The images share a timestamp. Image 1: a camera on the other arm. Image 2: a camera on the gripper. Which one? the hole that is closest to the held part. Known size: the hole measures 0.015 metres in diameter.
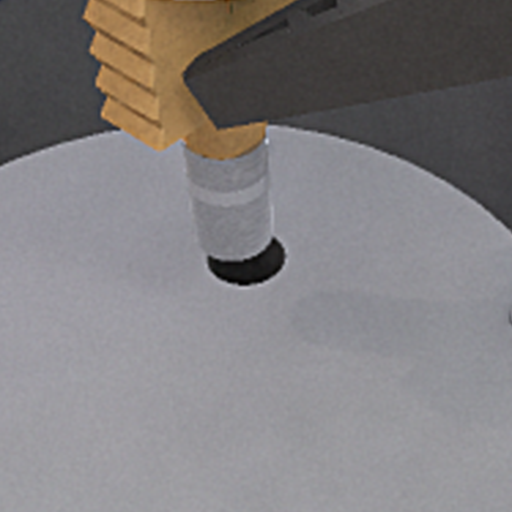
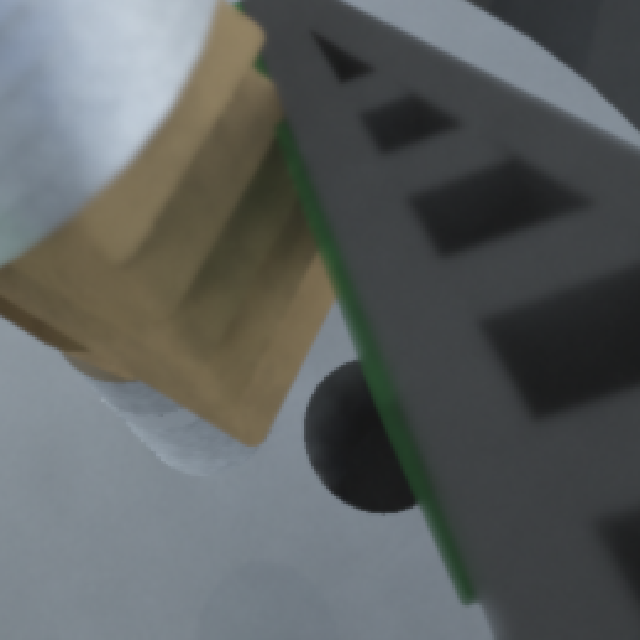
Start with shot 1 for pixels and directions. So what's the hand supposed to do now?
Shift the held part 2 mm right and 12 mm away from the camera. Then push it straight in.
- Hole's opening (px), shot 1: (246, 257)
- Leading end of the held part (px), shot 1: (234, 234)
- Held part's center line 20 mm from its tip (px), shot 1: (225, 145)
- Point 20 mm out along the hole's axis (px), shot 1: (238, 178)
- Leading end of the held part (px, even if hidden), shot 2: (207, 397)
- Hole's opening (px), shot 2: (375, 432)
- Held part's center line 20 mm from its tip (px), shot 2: (138, 307)
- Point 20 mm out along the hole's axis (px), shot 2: (331, 358)
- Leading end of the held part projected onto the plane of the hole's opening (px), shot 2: (260, 458)
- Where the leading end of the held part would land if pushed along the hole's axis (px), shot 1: (241, 305)
